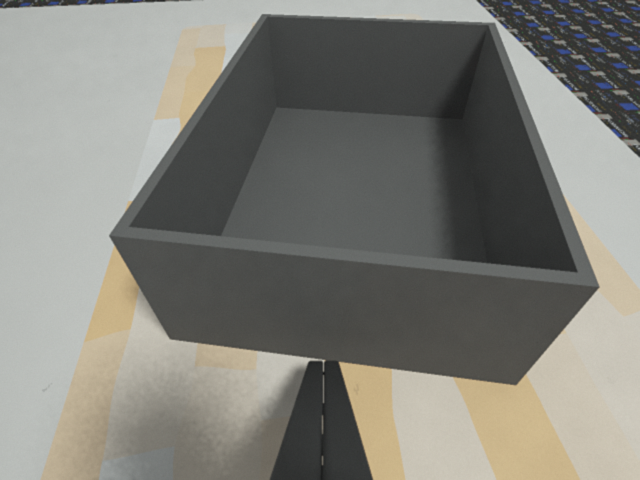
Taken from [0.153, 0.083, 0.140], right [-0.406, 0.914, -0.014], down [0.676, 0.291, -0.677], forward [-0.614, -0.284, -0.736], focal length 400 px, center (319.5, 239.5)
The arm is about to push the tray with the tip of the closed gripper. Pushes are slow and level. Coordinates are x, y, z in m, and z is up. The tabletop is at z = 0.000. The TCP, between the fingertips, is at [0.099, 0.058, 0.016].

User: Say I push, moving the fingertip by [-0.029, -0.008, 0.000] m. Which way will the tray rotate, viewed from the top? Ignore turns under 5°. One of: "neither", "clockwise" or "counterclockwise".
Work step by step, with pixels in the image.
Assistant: The push goes from [323, 365] to [335, 290].
In the image, it goes mostly up.
The center of mass is at [357, 170]. Projected to the push's height, it's at [357, 178].
The push's line passes through the center of mass.
Pushing up, through the center of mass, slides it with almost no turn.
Answer: neither

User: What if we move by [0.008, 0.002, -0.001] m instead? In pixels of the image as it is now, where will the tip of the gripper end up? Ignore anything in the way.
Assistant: [319, 390]

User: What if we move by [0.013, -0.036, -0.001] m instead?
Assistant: [209, 359]
